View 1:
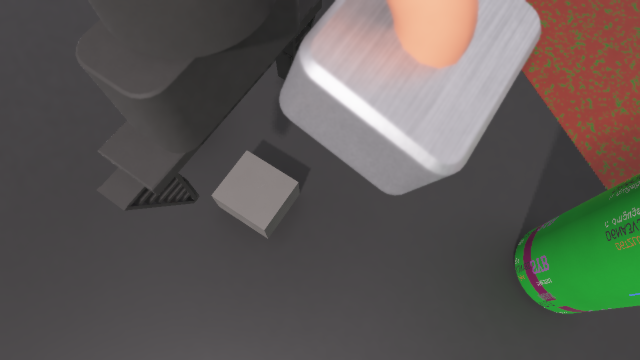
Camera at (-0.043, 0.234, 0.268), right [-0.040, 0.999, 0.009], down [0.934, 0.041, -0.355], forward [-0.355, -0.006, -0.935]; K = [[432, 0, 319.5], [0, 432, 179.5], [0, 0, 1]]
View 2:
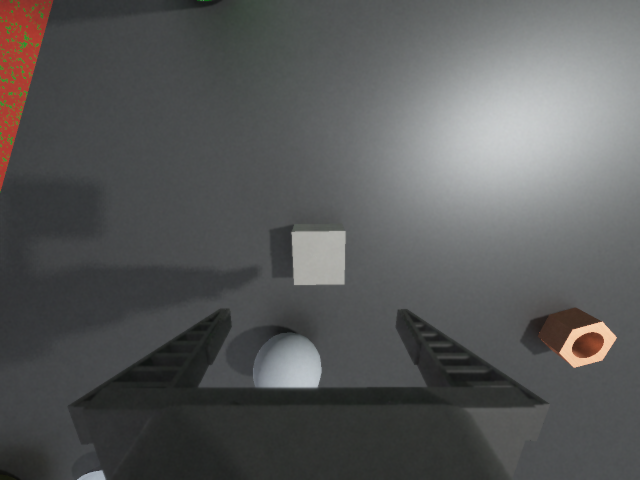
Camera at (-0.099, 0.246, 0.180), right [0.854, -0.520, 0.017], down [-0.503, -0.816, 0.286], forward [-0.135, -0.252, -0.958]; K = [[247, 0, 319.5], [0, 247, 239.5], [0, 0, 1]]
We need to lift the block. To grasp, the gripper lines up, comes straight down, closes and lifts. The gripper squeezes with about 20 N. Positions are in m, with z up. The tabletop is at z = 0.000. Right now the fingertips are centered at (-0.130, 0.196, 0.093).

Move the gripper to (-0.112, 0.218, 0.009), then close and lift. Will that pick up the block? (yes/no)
no
